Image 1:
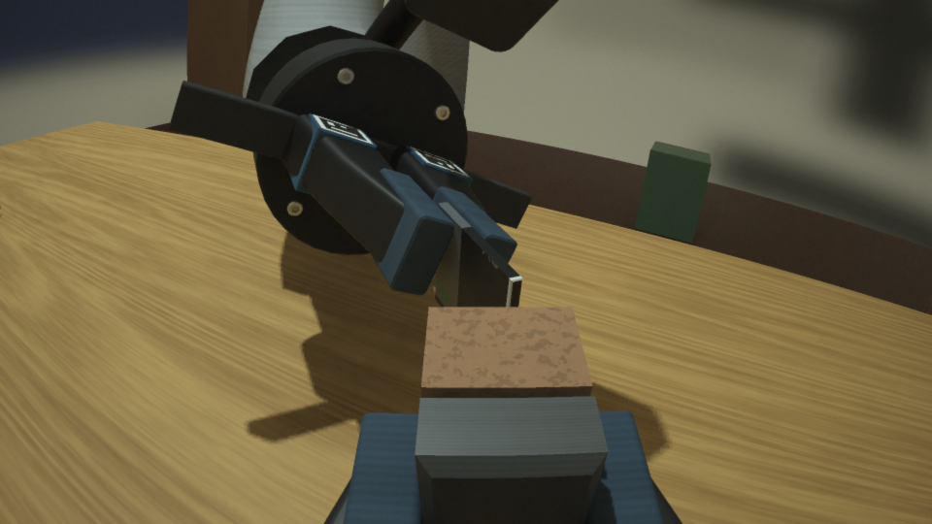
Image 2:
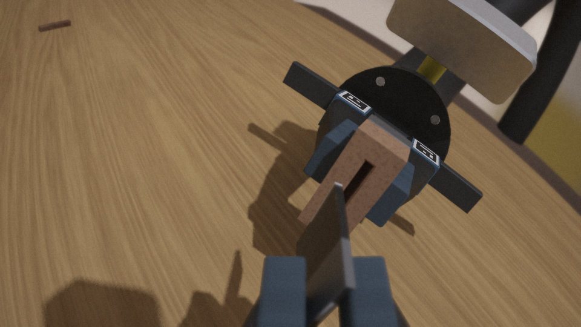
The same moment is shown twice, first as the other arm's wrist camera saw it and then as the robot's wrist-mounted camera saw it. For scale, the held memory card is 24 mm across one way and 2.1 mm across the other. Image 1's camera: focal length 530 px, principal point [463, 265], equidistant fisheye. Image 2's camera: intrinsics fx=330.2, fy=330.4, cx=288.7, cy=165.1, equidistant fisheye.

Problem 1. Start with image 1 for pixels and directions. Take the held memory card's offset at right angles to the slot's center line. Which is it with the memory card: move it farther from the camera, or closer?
Move it closer to the camera, 1 mm.

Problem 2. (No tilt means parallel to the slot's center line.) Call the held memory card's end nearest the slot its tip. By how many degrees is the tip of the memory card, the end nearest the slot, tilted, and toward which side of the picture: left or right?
24° to the right

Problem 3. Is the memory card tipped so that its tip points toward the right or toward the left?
Its tip points toward the right.

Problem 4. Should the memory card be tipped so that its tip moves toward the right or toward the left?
Its tip should move toward the left.

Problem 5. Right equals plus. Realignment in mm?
-3 mm

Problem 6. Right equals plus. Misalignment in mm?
3 mm

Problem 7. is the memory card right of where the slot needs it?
yes
